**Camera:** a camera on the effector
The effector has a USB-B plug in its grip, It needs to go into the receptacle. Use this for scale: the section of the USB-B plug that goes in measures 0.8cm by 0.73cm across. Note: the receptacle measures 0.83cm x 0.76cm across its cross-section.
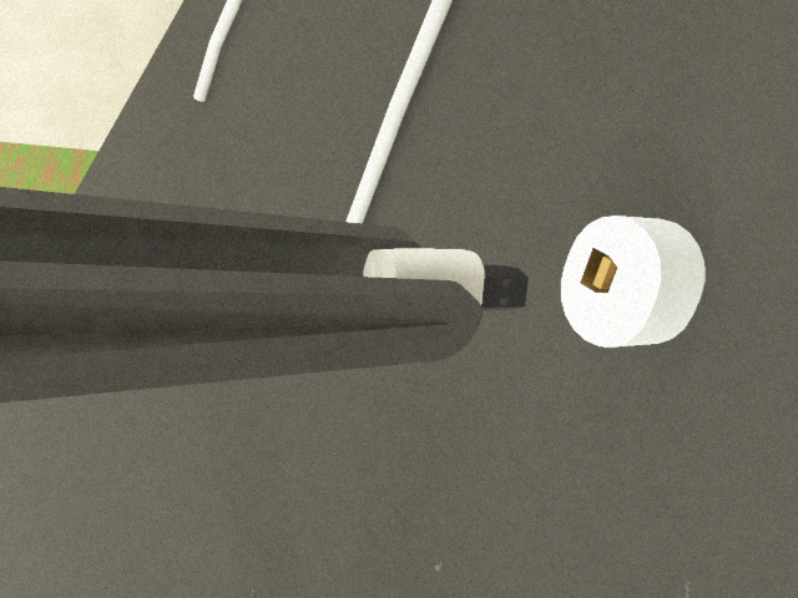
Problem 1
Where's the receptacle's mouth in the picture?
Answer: (599, 272)

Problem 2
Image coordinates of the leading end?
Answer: (514, 288)

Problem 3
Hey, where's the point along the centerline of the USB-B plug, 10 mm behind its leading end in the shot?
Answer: (474, 289)

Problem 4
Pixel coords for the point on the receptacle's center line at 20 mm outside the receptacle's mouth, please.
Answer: (531, 272)

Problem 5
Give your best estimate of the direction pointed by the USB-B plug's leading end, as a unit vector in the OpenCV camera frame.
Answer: [0.83, -0.02, 0.56]

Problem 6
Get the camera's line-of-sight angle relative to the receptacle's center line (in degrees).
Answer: 39°

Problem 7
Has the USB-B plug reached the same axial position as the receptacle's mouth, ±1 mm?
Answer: No

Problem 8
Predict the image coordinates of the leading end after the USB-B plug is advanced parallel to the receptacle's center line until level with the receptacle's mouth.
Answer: (592, 287)

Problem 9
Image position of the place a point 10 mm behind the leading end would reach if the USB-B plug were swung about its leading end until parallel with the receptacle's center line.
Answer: (476, 288)

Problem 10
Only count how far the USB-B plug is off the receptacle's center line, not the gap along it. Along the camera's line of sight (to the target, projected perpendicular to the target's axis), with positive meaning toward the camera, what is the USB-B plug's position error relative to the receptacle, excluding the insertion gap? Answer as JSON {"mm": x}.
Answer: {"mm": -2}

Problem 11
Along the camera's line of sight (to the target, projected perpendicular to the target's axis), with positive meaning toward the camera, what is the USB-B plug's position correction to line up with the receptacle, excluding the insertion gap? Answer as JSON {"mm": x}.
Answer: {"mm": 2}

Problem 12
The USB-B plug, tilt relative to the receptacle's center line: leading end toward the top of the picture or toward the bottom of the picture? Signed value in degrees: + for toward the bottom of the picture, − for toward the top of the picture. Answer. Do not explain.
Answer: 0

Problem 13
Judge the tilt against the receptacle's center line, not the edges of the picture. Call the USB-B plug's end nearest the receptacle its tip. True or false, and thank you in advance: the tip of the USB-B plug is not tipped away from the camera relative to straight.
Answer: True

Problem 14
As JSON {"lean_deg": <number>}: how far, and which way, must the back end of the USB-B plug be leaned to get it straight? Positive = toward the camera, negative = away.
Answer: {"lean_deg": 3}

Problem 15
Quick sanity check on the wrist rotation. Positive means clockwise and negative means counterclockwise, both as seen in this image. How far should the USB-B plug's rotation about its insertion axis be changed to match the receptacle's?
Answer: 16°

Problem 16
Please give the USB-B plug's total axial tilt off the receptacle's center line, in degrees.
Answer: 3°
